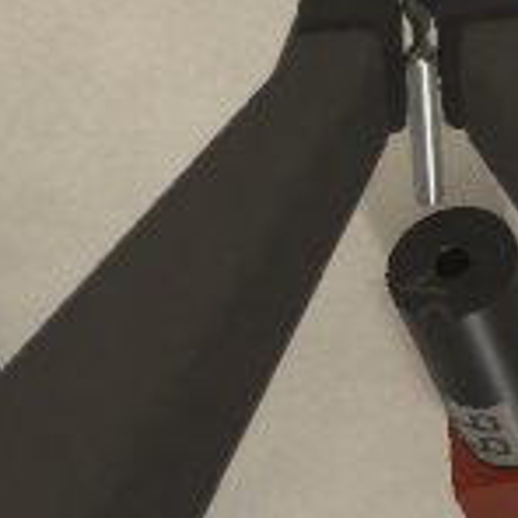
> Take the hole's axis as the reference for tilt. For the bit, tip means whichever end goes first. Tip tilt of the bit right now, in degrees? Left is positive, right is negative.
+13°

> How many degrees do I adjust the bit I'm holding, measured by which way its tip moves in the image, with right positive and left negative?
13°

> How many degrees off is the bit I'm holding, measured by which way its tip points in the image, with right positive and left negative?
-13°

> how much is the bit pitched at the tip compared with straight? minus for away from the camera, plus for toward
-4°

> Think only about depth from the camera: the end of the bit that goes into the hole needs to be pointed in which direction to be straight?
Toward the camera

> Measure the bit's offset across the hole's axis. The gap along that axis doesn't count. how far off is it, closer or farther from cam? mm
farther, 2.3 mm

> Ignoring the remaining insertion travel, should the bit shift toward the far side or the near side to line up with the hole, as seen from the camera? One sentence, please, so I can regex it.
It should shift toward the near side.

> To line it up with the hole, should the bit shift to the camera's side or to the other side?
the camera's side
